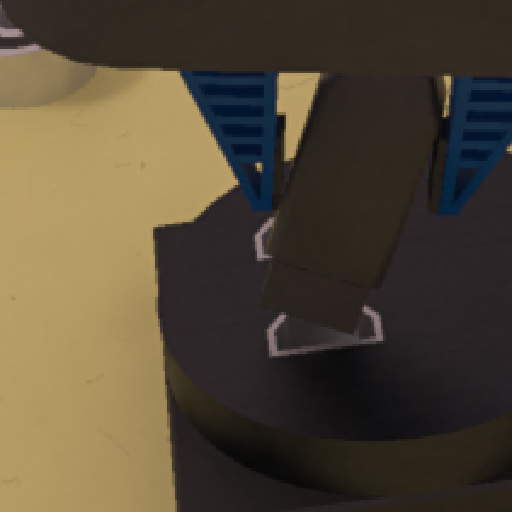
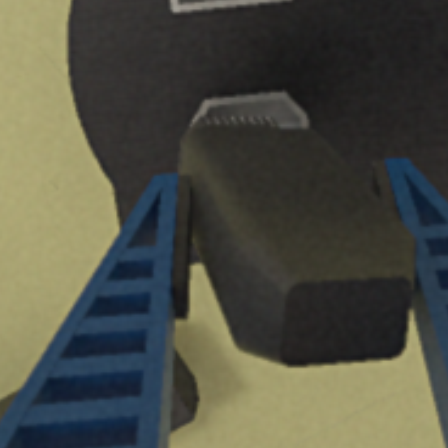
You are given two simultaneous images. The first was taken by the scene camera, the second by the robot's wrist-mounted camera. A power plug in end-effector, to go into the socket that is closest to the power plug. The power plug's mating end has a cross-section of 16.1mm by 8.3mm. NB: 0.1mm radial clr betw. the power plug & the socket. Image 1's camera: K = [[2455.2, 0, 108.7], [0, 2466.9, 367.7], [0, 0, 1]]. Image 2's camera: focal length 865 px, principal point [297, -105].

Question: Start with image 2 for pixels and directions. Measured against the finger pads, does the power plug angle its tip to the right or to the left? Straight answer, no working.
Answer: left
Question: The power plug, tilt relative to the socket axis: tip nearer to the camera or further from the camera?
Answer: further
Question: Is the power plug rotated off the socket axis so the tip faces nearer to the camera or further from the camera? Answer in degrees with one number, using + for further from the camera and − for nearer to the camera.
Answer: 9
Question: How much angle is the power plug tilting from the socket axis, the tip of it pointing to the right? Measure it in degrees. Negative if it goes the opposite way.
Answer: -19
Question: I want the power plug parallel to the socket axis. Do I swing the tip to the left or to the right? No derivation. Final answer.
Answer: right
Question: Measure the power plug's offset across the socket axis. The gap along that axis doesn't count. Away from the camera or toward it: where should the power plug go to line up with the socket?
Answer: Toward it
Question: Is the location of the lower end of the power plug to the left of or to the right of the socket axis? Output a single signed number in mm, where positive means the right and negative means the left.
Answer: -1.8
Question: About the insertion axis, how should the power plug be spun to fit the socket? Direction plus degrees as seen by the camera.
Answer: CCW 14°
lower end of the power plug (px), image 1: [309, 307]
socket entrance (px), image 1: [323, 327]
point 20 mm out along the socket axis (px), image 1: [312, 233]
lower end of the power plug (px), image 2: [232, 142]
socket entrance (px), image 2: [249, 128]
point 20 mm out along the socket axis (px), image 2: [232, 189]
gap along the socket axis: 4.8 mm
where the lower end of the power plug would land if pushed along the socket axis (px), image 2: [236, 129]
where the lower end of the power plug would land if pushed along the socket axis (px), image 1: [311, 329]
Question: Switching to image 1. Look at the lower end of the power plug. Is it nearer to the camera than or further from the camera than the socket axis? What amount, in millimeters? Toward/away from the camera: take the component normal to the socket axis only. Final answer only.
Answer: nearer, 0.1 mm
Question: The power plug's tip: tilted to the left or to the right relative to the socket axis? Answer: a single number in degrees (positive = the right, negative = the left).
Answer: -21
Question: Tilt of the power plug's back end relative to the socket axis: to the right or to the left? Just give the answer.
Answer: right
